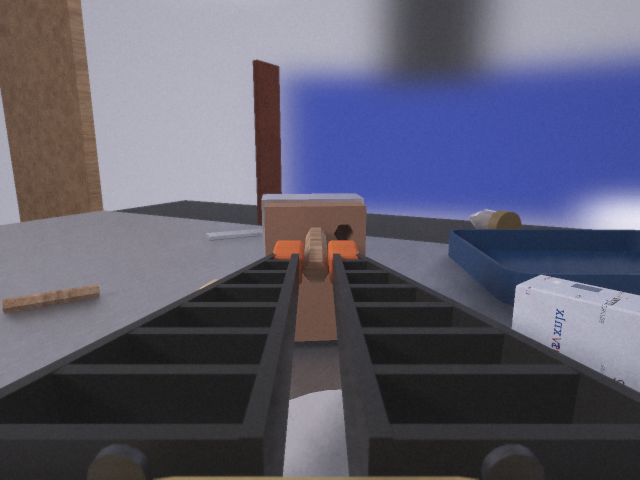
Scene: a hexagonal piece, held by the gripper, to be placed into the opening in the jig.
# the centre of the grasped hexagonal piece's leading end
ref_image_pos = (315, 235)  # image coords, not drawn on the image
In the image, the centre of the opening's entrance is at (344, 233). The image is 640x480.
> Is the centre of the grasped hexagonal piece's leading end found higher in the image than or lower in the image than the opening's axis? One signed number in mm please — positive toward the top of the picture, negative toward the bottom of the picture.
-0.5
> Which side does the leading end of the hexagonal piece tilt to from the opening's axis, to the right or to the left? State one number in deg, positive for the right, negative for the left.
5
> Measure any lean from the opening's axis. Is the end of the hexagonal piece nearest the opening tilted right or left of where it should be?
right
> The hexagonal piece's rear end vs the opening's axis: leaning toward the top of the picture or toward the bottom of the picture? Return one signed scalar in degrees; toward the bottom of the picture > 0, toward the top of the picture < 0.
2
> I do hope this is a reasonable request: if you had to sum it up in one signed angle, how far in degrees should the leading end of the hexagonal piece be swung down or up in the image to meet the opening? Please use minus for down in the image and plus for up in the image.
-2°
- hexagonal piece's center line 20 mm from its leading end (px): (315, 248)
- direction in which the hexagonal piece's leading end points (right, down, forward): [0.00, -0.25, 0.97]
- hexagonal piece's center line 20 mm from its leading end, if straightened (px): (320, 246)
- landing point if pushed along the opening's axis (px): (315, 235)
